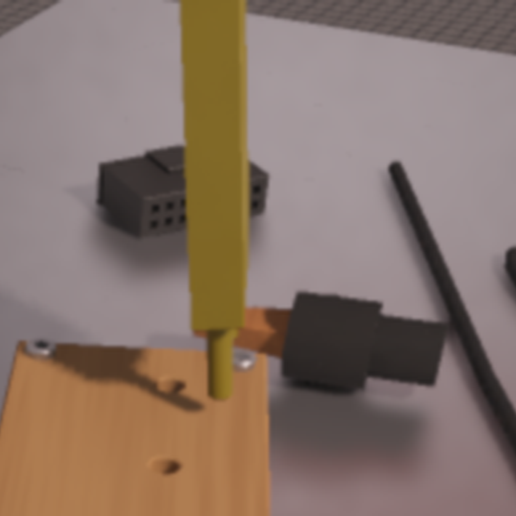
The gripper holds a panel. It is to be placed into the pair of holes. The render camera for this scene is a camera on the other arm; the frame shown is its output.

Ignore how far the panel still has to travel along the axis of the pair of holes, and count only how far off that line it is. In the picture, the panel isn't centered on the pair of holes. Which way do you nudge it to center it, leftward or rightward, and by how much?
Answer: Leftward, 9.3 mm

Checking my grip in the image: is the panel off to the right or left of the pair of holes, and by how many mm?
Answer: Right, 9.3 mm

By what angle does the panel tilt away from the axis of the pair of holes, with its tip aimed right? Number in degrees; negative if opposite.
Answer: 7.7

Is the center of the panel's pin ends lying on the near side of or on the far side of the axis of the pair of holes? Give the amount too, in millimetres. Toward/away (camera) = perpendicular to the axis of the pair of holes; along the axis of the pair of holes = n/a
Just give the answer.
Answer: 17.4 mm to the far side

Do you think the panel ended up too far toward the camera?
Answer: No

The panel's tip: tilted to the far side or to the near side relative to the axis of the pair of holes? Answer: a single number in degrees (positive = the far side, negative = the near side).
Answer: -6.5

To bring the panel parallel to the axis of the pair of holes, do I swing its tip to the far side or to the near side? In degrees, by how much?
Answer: 6.5 deg to the far side

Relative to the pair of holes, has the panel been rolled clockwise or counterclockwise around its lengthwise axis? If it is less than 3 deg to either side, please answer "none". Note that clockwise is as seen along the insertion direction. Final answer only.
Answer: none

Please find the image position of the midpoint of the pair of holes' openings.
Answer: (167, 423)

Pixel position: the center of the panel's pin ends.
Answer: (223, 366)

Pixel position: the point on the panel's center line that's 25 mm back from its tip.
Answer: (220, 243)

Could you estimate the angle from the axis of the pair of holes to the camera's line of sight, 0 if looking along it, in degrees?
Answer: 58.2

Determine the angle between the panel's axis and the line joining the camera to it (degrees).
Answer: 67.0

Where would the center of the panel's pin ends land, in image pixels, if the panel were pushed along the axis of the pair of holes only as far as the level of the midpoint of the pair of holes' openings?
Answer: (221, 381)

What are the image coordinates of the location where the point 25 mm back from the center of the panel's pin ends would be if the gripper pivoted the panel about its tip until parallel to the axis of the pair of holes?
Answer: (238, 249)

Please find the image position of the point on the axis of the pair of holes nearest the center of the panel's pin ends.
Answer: (169, 408)
